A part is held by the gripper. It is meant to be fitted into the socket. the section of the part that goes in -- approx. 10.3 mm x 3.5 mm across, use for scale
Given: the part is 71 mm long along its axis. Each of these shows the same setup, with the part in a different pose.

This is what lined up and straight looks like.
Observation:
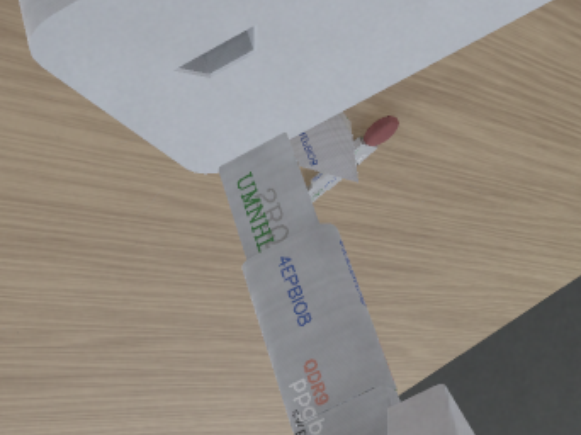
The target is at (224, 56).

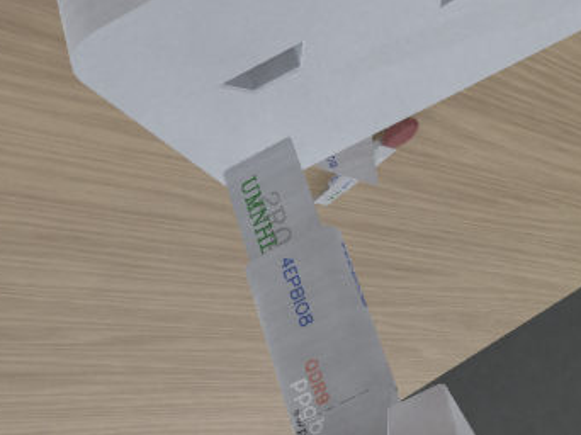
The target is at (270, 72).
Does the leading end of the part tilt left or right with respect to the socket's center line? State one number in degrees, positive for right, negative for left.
-1
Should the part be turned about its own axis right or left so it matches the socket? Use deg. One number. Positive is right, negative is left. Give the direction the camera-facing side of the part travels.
0
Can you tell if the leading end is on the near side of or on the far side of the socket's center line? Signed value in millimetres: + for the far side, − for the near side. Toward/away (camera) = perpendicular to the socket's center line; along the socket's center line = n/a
5
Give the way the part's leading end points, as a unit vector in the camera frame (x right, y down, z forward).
[-0.33, -0.79, 0.51]

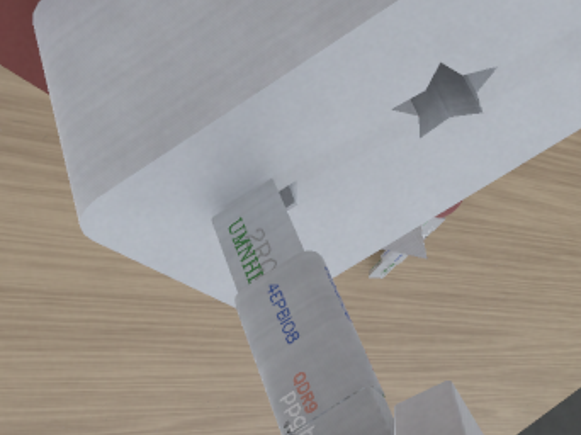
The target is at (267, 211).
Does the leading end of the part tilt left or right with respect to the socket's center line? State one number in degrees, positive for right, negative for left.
-2
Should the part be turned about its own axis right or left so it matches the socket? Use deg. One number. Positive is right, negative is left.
-4
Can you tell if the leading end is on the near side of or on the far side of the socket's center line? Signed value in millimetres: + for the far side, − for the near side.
-5
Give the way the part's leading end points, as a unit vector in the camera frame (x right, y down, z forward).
[-0.37, -0.66, 0.65]

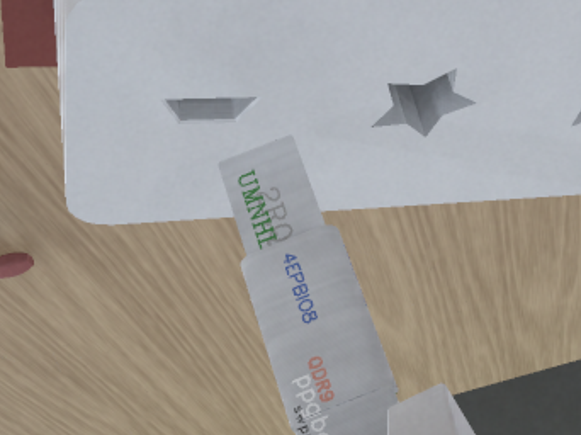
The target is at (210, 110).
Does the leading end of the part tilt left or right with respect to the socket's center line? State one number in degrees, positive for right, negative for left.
-7
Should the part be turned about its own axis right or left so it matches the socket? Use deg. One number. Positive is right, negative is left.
23
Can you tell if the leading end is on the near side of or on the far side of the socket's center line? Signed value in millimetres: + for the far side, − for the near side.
1
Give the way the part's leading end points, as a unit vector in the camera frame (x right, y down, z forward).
[-0.34, -0.81, 0.49]

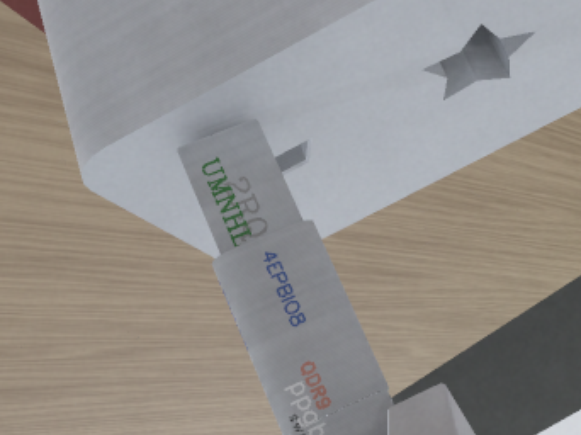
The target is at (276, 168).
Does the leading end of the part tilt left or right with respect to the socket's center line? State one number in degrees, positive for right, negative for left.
-4
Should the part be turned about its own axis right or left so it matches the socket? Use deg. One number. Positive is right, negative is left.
-23
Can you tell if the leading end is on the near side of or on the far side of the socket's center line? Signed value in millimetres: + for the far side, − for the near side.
-13
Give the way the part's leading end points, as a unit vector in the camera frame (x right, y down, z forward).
[-0.42, -0.86, 0.30]

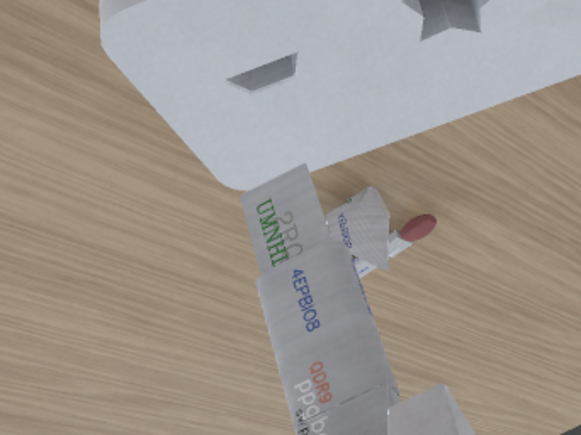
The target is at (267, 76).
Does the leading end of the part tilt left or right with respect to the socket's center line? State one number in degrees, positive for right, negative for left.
-6
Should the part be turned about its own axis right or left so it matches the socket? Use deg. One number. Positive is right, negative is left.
1
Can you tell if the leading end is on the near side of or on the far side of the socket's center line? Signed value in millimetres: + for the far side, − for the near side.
-4
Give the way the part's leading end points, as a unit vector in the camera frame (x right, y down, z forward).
[-0.29, -0.71, 0.64]

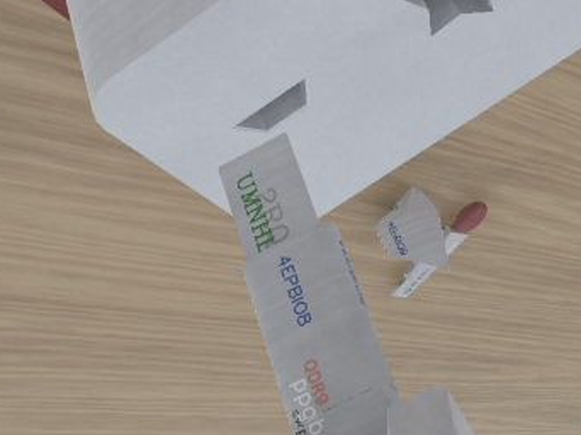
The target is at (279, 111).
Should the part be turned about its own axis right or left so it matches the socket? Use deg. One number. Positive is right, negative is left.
-5
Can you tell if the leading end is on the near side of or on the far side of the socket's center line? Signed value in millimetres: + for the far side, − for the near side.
-7
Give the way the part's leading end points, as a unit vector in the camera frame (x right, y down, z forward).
[-0.34, -0.81, 0.49]

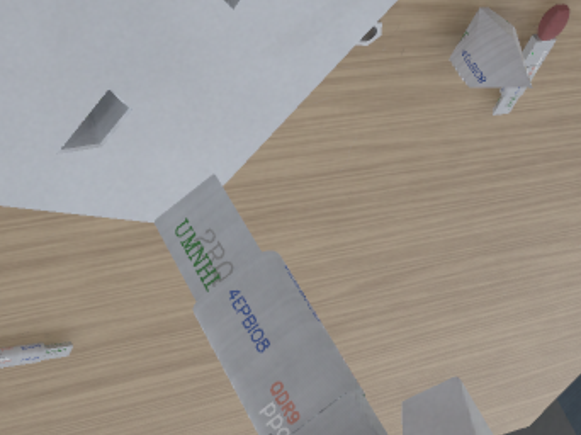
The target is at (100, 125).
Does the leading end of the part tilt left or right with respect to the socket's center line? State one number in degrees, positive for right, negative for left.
-7
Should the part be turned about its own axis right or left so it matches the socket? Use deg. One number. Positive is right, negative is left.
-23
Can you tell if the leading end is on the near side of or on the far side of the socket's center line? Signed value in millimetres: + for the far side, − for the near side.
7
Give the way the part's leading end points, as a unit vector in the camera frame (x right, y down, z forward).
[-0.51, -0.69, 0.52]
